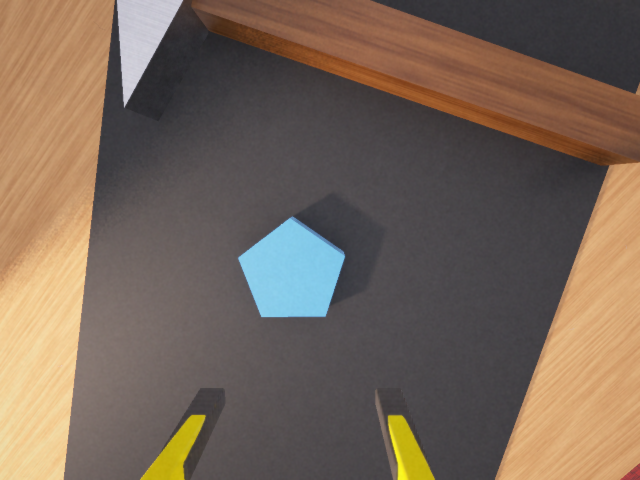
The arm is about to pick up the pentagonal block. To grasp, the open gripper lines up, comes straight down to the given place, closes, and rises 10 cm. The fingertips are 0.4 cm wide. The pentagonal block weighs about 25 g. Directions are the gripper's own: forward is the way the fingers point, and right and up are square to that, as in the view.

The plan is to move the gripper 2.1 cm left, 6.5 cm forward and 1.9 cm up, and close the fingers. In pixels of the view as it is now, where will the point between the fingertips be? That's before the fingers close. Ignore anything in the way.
(270, 291)

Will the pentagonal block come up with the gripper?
No.

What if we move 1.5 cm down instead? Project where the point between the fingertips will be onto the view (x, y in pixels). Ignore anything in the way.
(301, 430)

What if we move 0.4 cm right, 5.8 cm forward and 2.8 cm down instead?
(316, 375)

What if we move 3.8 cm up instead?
(297, 298)

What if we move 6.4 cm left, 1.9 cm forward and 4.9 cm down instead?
(166, 465)
